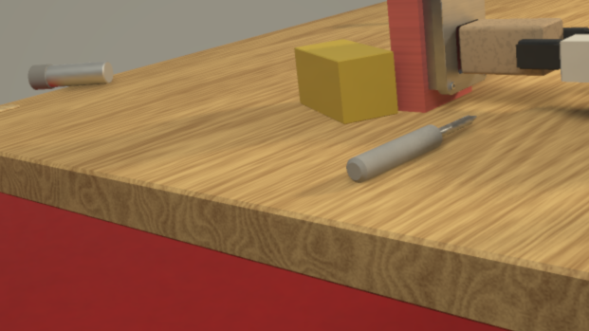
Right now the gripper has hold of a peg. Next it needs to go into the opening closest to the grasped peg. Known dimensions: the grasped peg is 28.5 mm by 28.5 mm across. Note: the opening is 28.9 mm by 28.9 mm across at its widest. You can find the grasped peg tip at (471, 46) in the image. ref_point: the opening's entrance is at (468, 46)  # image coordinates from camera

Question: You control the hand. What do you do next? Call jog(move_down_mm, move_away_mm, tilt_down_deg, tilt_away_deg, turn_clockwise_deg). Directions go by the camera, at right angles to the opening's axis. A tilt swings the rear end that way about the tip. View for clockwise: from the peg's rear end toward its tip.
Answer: jog(0.1, -0.1, 0, 0, 0)
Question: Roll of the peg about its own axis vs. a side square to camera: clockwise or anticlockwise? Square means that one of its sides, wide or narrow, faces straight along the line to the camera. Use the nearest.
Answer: anticlockwise
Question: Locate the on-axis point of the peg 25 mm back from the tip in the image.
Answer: (510, 46)
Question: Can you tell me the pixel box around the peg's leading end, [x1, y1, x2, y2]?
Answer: [458, 20, 482, 72]
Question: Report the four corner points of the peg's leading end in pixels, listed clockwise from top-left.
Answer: (458, 28), (480, 20), (482, 63), (461, 72)
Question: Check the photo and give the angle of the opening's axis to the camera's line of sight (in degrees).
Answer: 61°
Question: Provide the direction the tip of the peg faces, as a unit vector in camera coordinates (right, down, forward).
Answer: [-0.72, -0.08, 0.68]
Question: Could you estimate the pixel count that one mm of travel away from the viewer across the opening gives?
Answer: 0.8
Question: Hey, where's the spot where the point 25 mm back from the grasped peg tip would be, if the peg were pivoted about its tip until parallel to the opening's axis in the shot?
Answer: (510, 46)
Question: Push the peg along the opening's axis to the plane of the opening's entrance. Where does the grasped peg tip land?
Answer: (469, 46)
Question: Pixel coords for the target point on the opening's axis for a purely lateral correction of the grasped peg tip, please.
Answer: (470, 46)
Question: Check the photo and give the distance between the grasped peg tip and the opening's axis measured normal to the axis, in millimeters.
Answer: 0.2 mm
